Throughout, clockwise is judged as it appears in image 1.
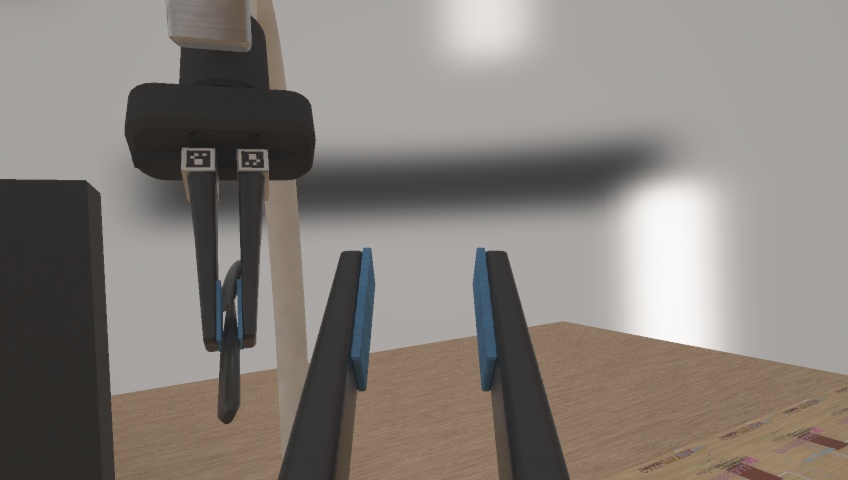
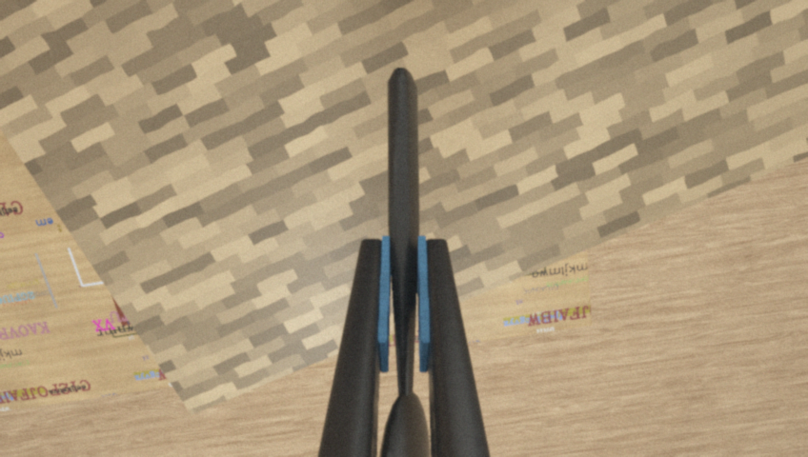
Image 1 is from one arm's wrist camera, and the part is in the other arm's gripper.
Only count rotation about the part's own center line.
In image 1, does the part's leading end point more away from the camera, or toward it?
Toward

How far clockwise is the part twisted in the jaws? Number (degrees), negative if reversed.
27
